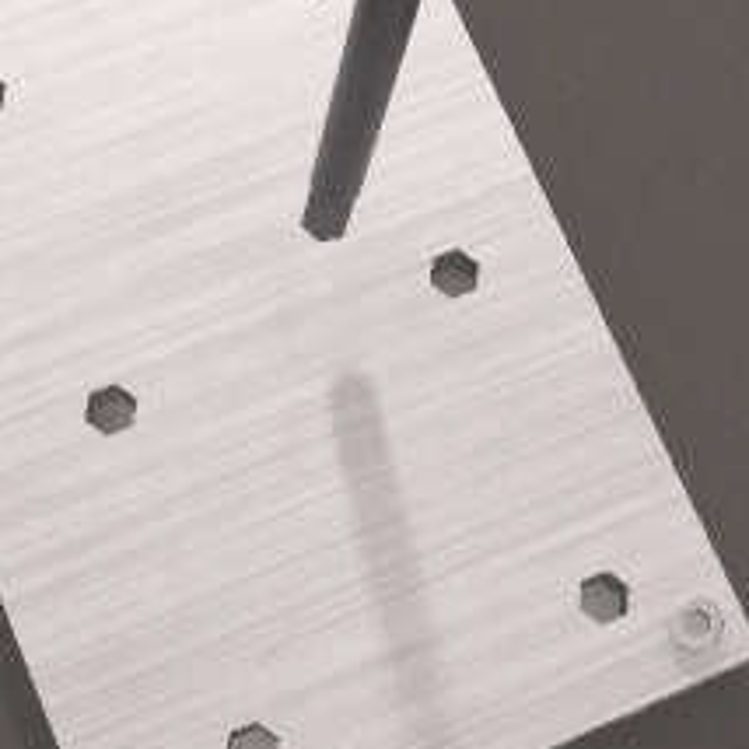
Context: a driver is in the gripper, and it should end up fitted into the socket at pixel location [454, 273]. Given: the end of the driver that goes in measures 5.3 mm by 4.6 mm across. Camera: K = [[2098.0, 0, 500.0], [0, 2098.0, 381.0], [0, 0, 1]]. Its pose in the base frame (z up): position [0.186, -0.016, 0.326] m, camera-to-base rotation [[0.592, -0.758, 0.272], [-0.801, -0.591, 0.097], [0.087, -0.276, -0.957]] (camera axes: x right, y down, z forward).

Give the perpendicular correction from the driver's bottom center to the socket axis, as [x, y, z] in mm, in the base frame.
[6.6, -13.0, 0.0]

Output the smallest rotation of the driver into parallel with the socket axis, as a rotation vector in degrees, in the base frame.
[-3, -6, 0]

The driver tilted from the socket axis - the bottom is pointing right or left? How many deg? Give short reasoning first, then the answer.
Bottom at [325, 221]
30 mm back along its center line: [361, 95]
If it were straight, that would be at [327, 107]
The difference has a component of 31.6 px right
At about 10.87 px/mm, that's 31.6 / 10.87 = 2.9 mm
Its tail end leans asin(2.9 / 30) = 6° that way, so its bottom points left
=> 6° left

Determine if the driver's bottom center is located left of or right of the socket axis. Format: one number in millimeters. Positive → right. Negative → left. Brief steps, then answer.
Bottom at [325, 221], socket at [454, 273]
Gap along the axis ≈ 8.6 mm
Pushed straight in, it lands at [324, 248]
Its miss has a component of 132.1 px left
Scale that way ≈ 9.12 px/mm
Offset = 132.1 / 9.12 = 14.5 mm
=> -14.5

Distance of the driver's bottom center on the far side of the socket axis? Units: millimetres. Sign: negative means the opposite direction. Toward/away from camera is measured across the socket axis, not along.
1.1

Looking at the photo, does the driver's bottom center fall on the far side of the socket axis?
Yes

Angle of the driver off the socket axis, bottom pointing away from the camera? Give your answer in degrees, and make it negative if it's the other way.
-3

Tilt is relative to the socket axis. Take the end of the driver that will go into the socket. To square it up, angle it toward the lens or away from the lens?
Away from the lens

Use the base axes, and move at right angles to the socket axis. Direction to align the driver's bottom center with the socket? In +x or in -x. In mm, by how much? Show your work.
Move right ≈ 14.5 mm, along [0.52, -0.85, 0.00]
Move away from the camera ≈ -1.1 mm, along [0.85, 0.52, 0.00]
x: 14.5 × 0.52 + -1.1 × 0.85 = 6.6 mm
=> 6.6 mm +x

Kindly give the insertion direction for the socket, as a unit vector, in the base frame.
[0.00, 0.00, -1.00]

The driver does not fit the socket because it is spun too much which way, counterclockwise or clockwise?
clockwise

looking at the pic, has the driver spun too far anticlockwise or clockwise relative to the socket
clockwise

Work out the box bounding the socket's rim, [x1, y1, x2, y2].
[430, 249, 479, 298]

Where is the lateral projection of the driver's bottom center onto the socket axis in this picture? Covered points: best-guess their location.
[460, 247]
